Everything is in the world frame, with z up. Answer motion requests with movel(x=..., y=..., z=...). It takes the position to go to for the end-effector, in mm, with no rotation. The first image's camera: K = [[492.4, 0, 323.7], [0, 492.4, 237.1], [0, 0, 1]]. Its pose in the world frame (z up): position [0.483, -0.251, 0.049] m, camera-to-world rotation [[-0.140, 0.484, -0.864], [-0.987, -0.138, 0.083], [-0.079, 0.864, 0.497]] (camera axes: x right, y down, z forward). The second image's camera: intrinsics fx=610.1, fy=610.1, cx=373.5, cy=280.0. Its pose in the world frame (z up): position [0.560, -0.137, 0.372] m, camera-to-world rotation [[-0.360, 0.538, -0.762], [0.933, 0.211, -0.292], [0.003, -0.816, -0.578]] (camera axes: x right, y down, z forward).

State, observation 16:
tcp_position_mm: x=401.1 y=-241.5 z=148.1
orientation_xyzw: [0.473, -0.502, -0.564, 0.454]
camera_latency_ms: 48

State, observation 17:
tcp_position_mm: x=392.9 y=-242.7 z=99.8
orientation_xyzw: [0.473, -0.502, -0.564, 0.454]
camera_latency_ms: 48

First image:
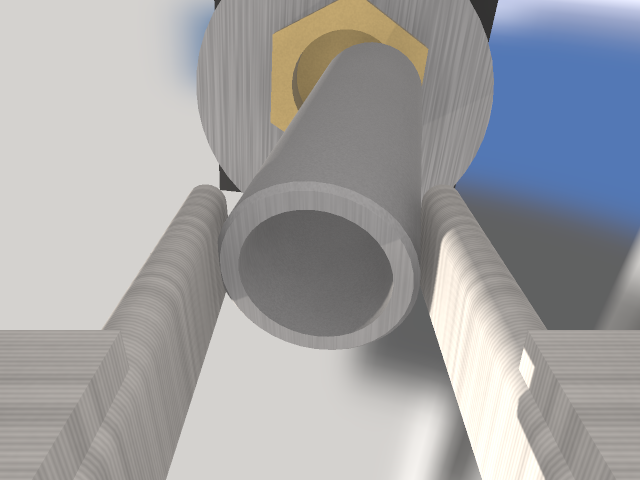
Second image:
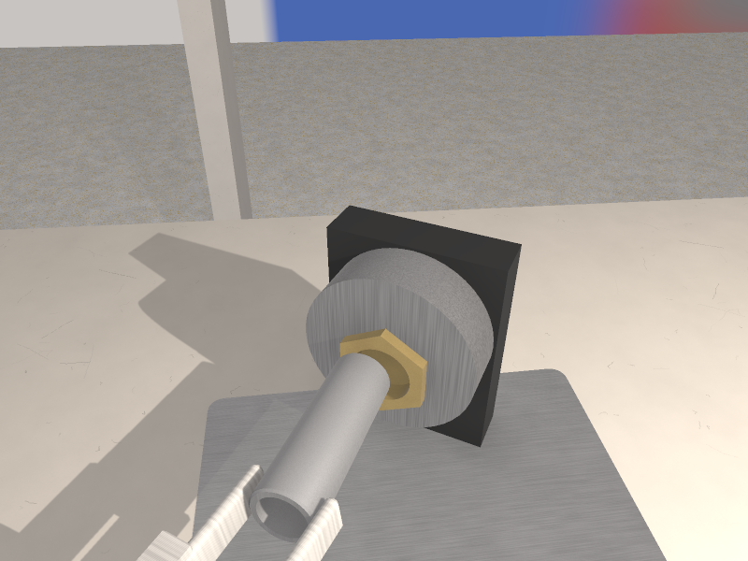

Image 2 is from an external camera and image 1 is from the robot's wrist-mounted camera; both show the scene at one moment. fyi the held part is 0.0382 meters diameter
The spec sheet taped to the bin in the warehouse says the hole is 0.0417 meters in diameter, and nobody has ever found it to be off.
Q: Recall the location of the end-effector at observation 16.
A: x=401.1 y=-241.5 z=148.1
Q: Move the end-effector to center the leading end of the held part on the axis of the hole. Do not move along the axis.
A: movel(x=393.5, y=-233.2, z=99.2)
